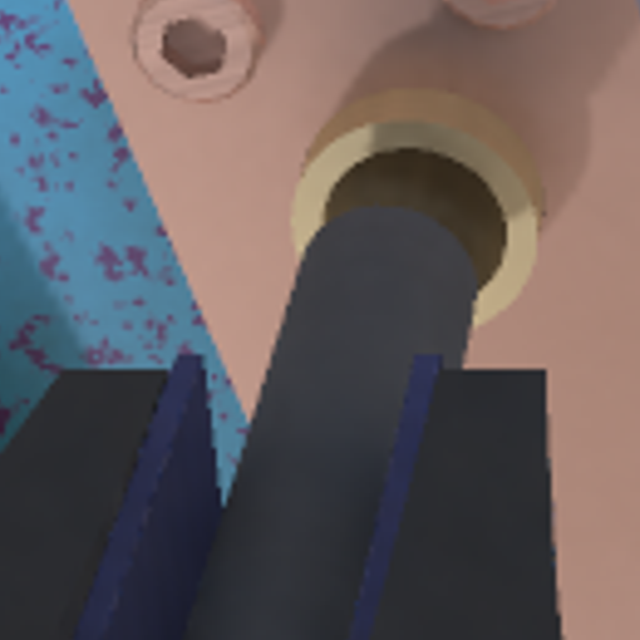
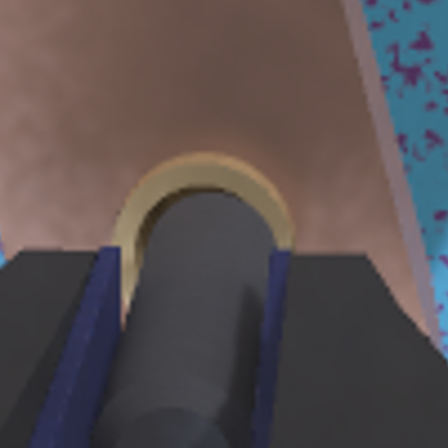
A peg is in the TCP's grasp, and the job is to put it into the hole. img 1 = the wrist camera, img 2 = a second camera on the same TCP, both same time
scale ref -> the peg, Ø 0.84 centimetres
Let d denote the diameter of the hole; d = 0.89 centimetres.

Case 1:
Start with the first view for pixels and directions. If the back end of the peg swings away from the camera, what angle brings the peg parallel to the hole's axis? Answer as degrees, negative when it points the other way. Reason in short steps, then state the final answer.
If it were straight, the peg would be seen about 30° from end-on
It's seen about 29° from end-on
Its back end leans 30 - 29 = 1° closer to the camera, so its tip points farther from the camera
Final answer: 1

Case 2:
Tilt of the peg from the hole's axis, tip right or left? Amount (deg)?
right, 1 deg

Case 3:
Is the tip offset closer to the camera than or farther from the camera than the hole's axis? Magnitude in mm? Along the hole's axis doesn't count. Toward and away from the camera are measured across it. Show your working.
The first view: tip at (391, 273), hole at (414, 231)
The second view: tip at (213, 254), hole at (202, 253)
Let g be the gap along the axis, d the offset away from the first view's camera, and s the offset to the right in the first view
s ≈ -0.6 mm
In the first view it looks 2.2 mm out along the axis: 0.49 g + 0.87 d = 2.2
In the second view it looks -0.2 mm out along the axis: 0.21 g - 0.98 d - 0.03 s = -0.2
Solving: g = 3.0 mm, d = 0.9 mm
Final answer: farther, 0.9 mm
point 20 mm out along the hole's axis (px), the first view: (363, 455)
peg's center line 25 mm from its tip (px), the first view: (317, 561)
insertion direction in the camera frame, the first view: [0.00, -0.56, 0.83]
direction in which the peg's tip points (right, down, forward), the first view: [0.00, -0.54, 0.84]
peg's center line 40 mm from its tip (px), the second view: (177, 444)
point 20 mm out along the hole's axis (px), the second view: (184, 326)
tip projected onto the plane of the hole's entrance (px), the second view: (215, 244)
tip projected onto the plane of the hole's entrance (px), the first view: (398, 242)
